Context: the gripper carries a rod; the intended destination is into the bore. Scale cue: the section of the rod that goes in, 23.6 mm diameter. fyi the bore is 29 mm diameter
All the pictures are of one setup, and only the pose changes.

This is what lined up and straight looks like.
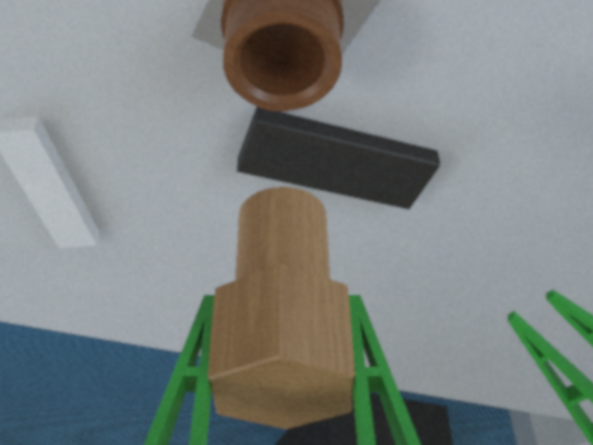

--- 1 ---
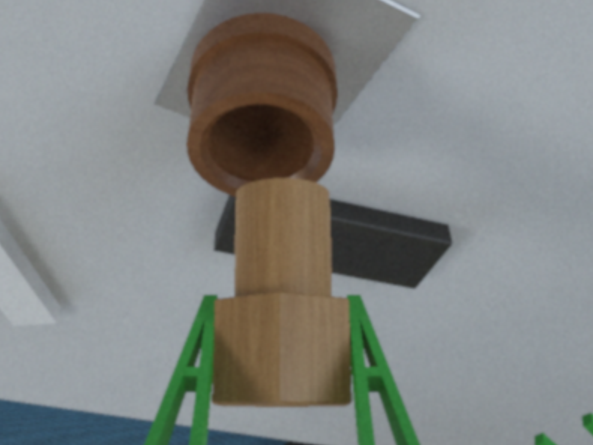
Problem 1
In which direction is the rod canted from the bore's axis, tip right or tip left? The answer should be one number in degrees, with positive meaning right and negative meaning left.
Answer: -0.6
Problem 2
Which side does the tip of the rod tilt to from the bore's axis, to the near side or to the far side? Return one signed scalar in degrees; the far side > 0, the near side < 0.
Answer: -23.2
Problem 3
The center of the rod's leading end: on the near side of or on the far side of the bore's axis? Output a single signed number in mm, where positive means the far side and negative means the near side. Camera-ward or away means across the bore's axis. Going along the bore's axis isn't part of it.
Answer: -0.6
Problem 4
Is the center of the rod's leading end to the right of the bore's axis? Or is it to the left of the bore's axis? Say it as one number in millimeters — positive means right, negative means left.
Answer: +5.9
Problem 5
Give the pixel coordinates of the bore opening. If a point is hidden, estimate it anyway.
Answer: [260, 150]
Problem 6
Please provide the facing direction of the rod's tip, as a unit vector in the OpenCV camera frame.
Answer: [0.00, -0.95, 0.31]

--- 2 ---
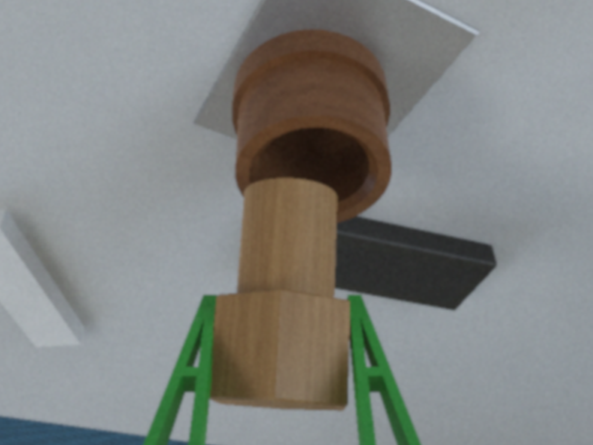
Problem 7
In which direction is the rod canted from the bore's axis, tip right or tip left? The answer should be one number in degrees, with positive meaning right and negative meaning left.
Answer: +3.9
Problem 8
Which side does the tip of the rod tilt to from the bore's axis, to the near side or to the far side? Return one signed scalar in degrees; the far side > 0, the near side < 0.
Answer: -21.5
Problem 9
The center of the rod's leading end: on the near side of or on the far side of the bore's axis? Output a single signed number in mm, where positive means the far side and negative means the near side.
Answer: +2.6
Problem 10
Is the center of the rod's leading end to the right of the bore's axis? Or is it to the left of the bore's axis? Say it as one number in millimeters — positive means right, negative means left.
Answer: -6.0
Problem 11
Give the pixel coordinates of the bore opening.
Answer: [313, 175]
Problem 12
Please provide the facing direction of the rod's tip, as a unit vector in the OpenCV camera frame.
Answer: [0.05, -0.94, 0.34]

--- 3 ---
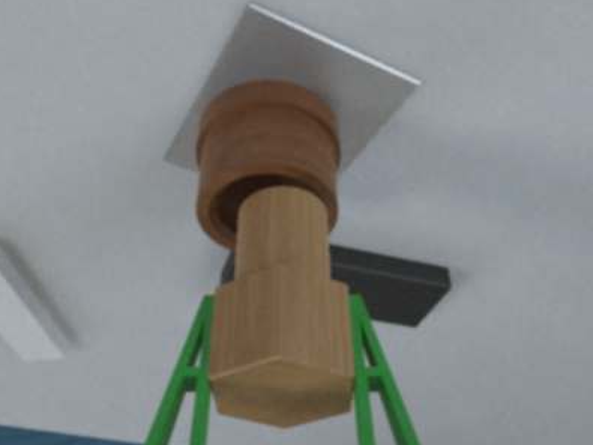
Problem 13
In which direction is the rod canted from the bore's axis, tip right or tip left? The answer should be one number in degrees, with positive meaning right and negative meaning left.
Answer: +0.1
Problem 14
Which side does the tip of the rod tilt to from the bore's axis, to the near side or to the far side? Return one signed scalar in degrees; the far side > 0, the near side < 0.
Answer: -0.1
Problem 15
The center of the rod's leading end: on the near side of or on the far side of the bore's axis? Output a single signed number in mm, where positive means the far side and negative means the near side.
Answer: -6.3
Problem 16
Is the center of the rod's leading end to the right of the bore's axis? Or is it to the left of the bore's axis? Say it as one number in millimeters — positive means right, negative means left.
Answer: +4.3
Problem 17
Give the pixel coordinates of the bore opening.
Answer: [267, 214]
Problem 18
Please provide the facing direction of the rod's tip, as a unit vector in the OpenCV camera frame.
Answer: [0.00, -0.75, 0.66]

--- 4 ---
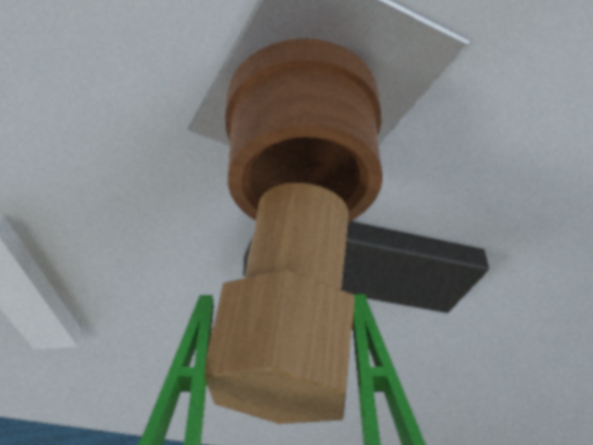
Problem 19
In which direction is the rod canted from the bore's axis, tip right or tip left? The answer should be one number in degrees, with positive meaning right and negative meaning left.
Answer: +8.2
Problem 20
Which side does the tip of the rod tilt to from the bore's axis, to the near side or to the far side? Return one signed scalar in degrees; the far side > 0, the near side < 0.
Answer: -5.5
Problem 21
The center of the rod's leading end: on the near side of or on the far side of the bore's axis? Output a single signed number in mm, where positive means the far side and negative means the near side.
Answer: +7.1
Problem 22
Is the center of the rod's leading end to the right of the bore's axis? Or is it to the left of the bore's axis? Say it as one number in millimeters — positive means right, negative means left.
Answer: -0.6
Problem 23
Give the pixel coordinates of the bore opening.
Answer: [304, 183]
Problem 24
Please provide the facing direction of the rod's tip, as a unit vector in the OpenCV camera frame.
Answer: [0.14, -0.81, 0.57]

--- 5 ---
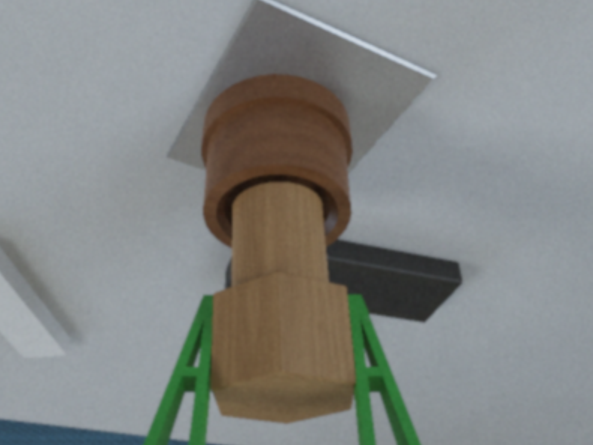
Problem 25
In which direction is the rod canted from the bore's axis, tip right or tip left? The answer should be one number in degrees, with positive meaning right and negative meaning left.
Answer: -1.6
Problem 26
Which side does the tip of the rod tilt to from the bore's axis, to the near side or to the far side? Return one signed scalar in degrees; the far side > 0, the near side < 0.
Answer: -5.2
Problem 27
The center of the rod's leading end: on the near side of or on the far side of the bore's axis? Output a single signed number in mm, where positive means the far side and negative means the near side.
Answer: -4.3
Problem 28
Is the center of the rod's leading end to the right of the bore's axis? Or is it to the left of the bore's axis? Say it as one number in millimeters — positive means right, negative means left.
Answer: 0.0
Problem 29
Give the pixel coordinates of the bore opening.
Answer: [277, 215]
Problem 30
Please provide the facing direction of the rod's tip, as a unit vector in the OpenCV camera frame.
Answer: [-0.04, -0.82, 0.56]
